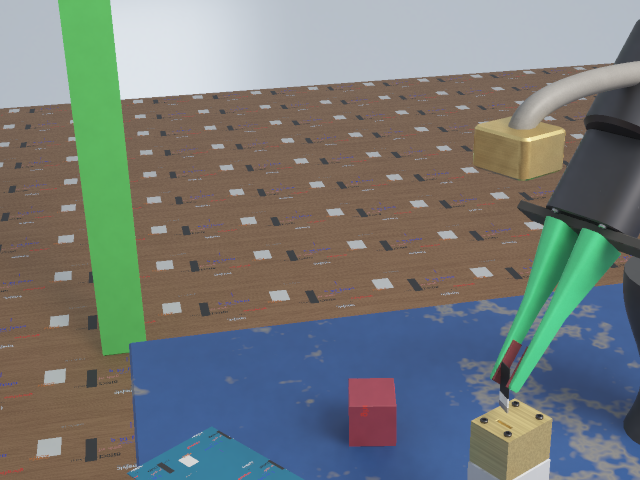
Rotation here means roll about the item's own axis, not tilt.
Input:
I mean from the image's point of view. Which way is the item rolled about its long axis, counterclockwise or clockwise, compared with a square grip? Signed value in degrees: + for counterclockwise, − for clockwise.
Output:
-20
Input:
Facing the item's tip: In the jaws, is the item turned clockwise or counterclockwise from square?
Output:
Counterclockwise
